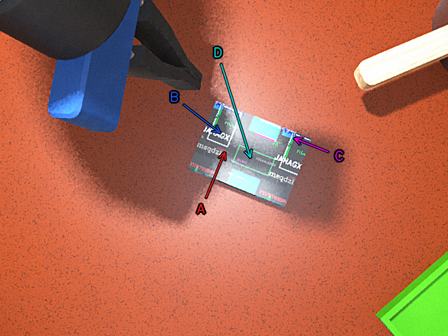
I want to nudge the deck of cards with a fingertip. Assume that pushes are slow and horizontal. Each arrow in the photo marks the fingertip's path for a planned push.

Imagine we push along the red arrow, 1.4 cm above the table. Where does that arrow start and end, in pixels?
From (206, 197) to (224, 152)

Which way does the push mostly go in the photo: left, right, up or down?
up

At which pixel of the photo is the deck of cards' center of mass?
(249, 154)

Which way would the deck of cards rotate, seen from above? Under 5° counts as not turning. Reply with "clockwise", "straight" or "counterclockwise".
clockwise
